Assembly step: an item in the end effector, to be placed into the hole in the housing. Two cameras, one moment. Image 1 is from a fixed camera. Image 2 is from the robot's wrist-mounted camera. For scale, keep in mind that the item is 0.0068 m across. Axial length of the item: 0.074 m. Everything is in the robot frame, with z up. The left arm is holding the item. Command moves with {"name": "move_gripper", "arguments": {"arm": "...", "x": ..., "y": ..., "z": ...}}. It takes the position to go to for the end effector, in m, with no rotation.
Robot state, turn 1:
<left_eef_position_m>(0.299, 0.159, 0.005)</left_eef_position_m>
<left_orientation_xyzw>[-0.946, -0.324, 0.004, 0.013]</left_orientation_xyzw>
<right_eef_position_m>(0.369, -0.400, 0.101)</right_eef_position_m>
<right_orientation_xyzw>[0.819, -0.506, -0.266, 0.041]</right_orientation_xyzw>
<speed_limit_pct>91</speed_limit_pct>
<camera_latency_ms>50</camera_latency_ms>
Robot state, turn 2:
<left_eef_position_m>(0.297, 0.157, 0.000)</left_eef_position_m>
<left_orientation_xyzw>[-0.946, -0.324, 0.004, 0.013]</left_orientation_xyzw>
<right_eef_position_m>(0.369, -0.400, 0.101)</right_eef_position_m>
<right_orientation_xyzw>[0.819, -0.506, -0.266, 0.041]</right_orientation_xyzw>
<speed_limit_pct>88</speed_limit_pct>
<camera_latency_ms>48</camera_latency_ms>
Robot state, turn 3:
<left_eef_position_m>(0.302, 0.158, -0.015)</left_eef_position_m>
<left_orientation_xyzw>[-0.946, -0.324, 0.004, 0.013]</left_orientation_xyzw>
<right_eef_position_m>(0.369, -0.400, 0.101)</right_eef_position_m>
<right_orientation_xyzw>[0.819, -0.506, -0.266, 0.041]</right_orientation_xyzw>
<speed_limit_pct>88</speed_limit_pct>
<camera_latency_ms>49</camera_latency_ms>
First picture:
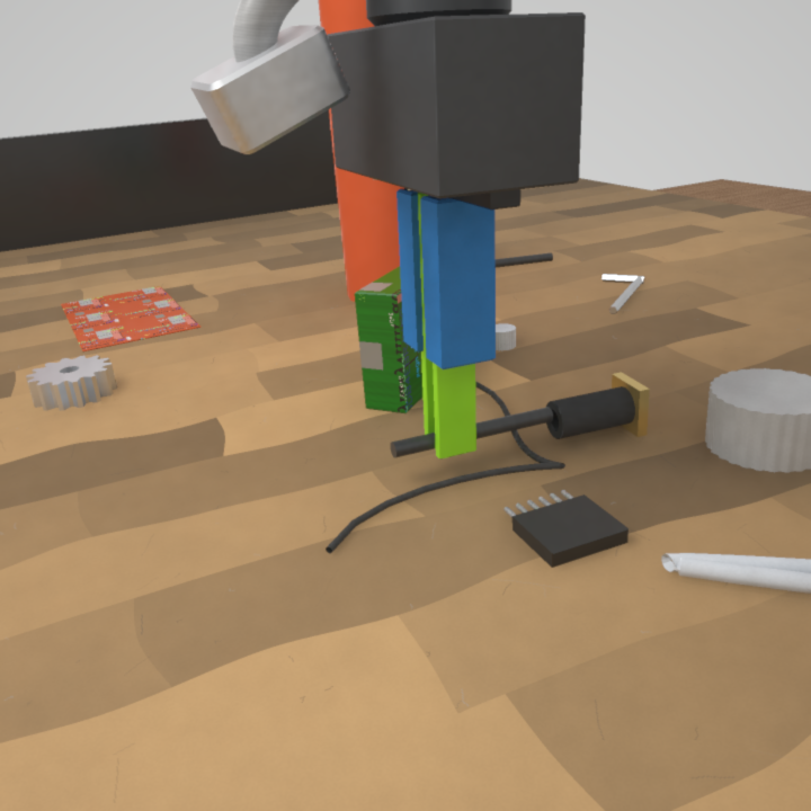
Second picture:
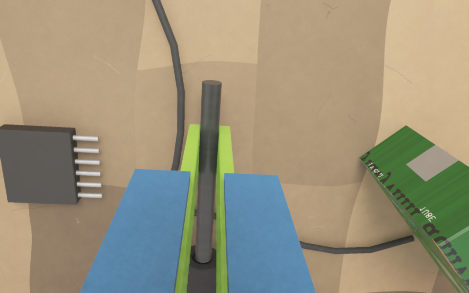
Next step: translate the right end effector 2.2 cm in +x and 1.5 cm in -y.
{"name": "move_gripper", "arguments": {"arm": "right", "x": 0.391, "y": -0.415, "z": 0.101}}
